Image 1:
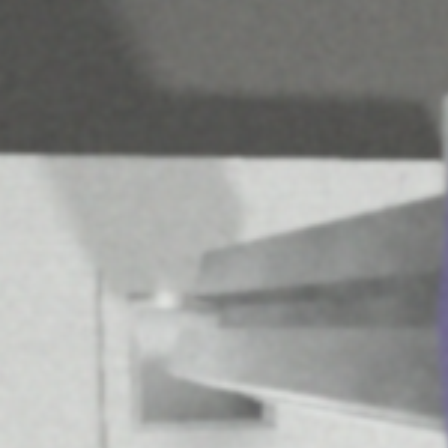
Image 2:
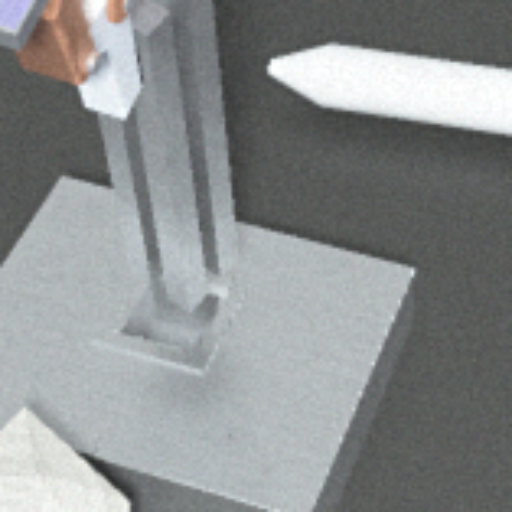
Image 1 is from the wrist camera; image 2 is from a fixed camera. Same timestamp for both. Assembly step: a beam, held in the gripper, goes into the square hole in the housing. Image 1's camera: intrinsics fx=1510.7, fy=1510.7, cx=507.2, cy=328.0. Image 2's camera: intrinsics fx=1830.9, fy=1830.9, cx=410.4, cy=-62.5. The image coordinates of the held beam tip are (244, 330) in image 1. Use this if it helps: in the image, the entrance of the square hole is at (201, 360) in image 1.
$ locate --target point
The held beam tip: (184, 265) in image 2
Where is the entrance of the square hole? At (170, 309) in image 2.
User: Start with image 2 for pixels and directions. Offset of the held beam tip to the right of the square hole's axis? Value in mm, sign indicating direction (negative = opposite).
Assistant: 4.5
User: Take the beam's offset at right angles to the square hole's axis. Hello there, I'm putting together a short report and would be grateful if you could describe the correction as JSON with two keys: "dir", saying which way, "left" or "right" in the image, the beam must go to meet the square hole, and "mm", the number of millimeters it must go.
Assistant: {"dir": "left", "mm": 4.5}
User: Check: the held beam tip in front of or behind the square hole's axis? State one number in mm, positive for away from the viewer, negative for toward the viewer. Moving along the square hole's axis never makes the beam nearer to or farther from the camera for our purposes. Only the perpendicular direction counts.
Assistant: -2.2
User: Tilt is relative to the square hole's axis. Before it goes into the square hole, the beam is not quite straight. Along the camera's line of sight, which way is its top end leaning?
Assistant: Toward the camera
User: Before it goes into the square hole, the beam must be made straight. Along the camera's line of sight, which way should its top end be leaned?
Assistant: Away from the camera
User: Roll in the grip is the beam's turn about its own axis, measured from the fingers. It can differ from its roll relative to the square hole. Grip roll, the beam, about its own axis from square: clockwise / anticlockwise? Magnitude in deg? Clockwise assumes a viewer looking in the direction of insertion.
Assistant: Clockwise, 17°
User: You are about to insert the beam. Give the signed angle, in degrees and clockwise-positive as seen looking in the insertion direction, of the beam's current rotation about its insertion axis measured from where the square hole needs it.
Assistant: +17°
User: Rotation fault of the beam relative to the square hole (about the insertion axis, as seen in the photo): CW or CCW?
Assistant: CW
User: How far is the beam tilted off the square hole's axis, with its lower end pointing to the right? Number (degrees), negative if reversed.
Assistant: 2
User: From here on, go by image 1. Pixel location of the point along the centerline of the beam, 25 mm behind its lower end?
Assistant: (281, 330)
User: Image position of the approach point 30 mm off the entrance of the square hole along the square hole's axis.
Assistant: (220, 312)
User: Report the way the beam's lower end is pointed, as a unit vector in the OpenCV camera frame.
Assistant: [-0.38, 0.00, 0.93]
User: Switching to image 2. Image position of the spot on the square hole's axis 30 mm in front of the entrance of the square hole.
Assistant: (165, 232)
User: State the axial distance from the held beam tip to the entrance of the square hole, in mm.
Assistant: 19.3 mm
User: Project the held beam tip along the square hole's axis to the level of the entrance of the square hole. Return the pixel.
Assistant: (187, 313)
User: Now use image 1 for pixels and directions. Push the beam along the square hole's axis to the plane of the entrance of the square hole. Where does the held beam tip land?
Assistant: (231, 359)
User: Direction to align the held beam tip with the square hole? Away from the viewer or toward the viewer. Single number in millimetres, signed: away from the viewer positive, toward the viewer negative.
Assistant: -2.1
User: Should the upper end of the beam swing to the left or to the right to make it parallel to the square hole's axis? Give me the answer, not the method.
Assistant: Left
